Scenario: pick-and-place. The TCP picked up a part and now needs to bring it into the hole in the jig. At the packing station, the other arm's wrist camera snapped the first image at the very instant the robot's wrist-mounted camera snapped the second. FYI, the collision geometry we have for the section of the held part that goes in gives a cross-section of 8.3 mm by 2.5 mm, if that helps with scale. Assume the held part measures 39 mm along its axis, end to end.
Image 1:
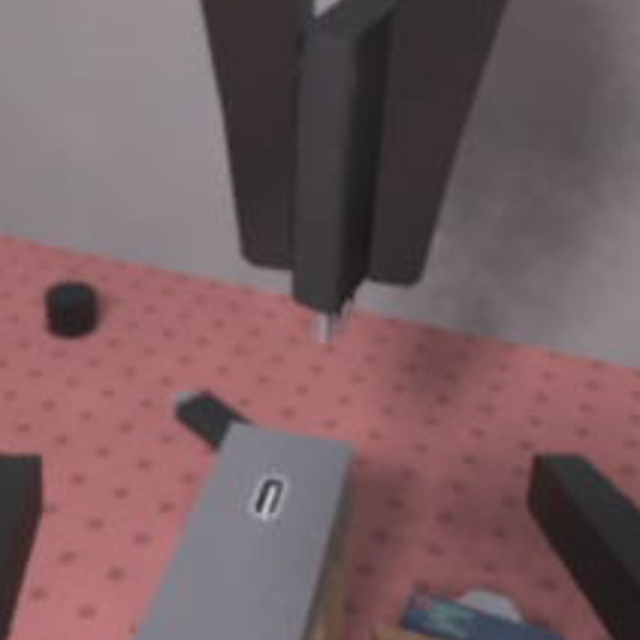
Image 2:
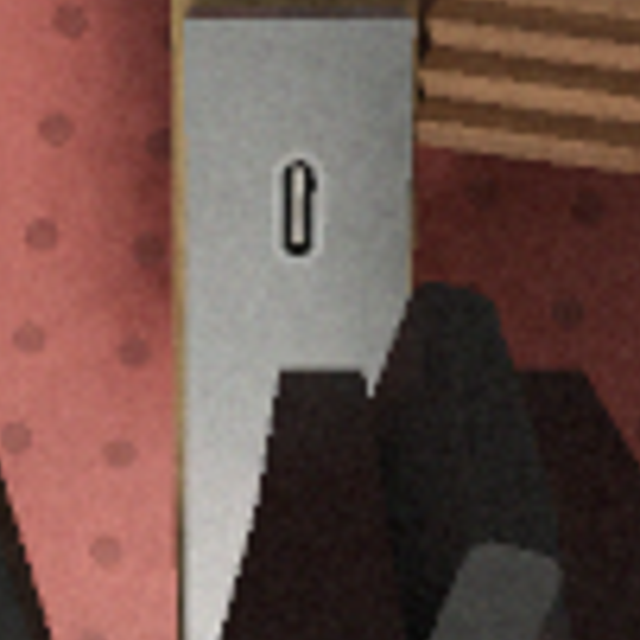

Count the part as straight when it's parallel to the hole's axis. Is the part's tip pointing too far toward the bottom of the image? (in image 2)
No

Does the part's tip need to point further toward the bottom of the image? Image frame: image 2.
Yes

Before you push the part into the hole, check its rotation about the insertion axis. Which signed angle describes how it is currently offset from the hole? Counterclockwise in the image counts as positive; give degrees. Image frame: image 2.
-17°

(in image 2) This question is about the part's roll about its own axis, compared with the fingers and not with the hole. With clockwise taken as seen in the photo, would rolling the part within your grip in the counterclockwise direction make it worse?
No

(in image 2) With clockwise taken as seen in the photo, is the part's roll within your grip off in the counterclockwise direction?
No

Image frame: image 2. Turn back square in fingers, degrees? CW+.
-17°

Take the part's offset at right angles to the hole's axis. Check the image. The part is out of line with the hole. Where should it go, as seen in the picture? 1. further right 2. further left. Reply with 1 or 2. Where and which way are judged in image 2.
2

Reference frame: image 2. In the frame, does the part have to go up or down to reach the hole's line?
It has to go up in the frame.

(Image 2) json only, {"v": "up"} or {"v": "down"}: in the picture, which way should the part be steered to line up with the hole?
{"v": "up"}

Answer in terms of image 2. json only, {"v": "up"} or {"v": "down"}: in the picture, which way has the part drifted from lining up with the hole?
{"v": "down"}
